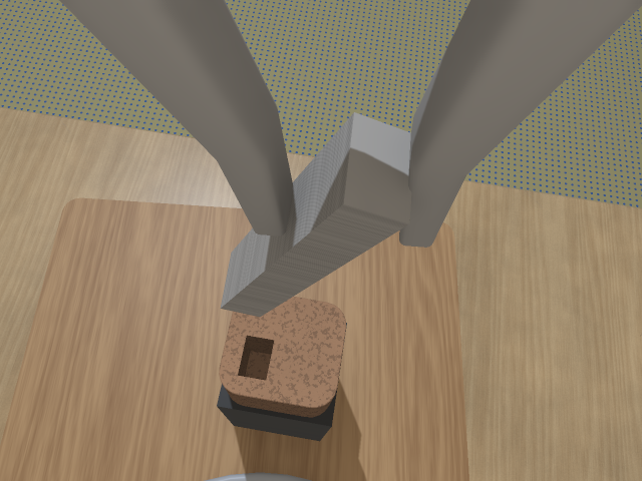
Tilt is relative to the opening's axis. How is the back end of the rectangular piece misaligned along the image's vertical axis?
Tilted down
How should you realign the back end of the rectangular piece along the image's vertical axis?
Tilt it up
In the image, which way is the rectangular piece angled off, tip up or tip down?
Tip up
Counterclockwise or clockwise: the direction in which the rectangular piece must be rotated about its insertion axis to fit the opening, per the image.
clockwise
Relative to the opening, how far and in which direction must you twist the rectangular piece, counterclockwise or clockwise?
Twist it 3° clockwise.
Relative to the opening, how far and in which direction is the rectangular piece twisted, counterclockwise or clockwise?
It's twisted 3° counterclockwise.
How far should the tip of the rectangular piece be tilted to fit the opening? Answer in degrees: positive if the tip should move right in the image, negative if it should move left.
+20°
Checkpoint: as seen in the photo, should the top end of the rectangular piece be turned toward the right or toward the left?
left
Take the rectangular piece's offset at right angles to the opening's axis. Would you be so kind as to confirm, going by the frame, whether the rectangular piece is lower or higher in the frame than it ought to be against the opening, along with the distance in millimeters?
Higher, 3.6 mm
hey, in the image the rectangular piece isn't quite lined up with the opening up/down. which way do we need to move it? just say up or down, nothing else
down
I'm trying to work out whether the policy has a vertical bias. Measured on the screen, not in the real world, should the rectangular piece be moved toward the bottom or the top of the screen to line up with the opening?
Bottom
